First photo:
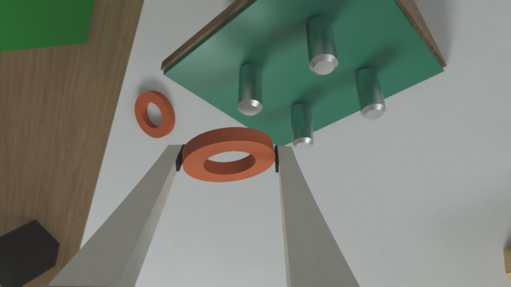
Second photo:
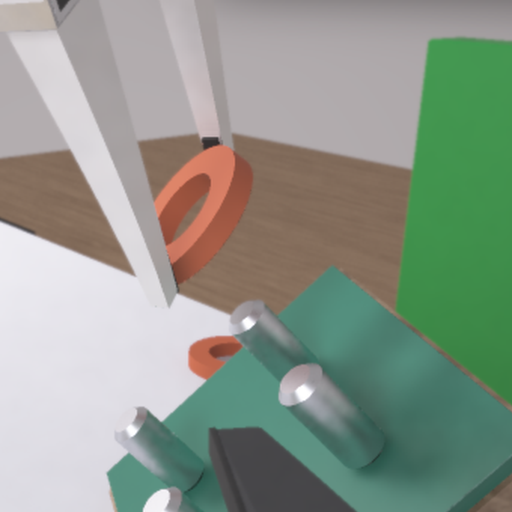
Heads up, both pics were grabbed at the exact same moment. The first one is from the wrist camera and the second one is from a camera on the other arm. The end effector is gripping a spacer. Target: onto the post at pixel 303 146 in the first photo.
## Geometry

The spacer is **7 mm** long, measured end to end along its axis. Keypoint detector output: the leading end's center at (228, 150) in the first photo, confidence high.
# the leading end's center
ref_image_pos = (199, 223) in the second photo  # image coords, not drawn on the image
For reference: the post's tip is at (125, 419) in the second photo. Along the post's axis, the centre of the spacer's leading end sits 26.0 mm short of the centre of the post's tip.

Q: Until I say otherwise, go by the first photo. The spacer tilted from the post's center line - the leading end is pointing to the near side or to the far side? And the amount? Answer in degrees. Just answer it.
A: near side, 5°

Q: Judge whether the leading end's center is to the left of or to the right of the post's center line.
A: left

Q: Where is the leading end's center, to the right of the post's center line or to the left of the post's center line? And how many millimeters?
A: left, 38.4 mm

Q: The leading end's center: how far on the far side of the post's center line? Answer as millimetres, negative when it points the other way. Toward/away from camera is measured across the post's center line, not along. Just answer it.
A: -37.2

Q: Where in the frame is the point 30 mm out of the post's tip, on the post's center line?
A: (306, 193)

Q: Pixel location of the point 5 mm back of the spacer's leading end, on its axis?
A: (229, 160)

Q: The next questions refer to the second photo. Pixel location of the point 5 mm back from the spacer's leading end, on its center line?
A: (185, 213)

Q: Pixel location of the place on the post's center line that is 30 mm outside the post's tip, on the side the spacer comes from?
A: (51, 353)

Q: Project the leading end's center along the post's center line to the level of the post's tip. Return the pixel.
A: (259, 285)

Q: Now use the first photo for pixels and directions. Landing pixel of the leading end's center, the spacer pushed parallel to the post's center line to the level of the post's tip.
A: (231, 106)
